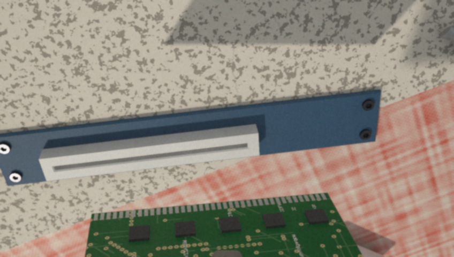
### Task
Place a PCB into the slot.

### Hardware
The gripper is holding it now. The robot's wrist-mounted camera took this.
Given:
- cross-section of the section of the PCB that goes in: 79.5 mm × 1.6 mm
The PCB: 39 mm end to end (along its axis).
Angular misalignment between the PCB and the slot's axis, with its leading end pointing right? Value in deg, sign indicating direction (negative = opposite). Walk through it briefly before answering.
Leading end at [213, 204]
20 mm back along its center line: [220, 244]
If it were straight, that would be at [217, 248]
The difference has a component of 2.9 px right
At about 3.31 px/mm, that's 2.9 / 3.31 = 0.9 mm
Its rear end leans asin(0.9 / 20) = 3° that way, so its leading end points left
=> -3
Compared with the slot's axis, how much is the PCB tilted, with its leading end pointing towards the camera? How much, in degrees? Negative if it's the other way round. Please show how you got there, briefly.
If it were straight, the PCB would be seen about 42° from end-on
It's seen about 37° from end-on
Its rear end leans 42 - 37 = 5° closer to the camera, so its leading end points farther from the camera
=> -5
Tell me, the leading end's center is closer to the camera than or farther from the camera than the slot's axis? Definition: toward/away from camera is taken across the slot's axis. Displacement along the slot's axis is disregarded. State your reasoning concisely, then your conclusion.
Leading end at [213, 204], slot at [151, 157]
Gap along the axis ≈ 40.9 mm
Pushed straight in, it lands at [205, 136]
Its miss has a component of 19.3 px closer to the camera
Scale that way ≈ 2.0 px/mm
Offset = 19.3 / 2.0 = 9.6 mm
=> Closer
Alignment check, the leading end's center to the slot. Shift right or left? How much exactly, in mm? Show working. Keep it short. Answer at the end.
Leading end at [213, 204], slot at [151, 157]
Gap along the axis ≈ 40.9 mm
Pushed straight in, it lands at [205, 136]
Its miss has a component of 54.4 px right
Scale that way ≈ 2.46 px/mm
Offset = 54.4 / 2.46 = 22.1 mm
=> 22.1 mm left
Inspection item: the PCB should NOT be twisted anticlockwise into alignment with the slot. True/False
False
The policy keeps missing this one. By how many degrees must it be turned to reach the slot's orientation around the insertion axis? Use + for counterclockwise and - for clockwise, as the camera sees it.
5°
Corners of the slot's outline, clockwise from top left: [56, 166], [244, 144], [244, 148], [58, 170]
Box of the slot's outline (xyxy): [56, 144, 244, 170]
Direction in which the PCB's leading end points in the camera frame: [-0.14, -0.46, 0.87]
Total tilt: 6°
